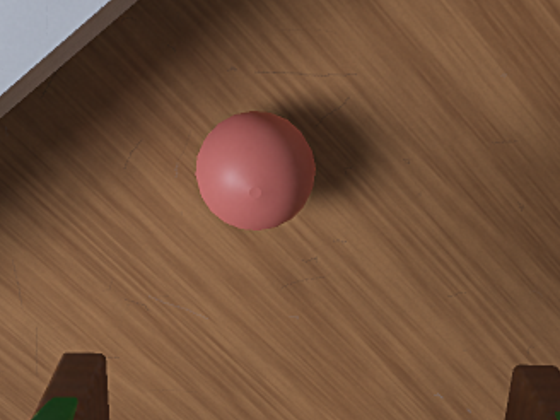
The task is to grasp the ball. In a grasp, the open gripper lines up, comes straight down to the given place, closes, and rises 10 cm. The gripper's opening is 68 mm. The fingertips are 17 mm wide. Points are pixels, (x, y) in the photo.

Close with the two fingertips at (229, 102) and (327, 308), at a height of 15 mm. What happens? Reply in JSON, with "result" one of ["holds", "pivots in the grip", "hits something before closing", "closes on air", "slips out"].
{"result": "holds"}
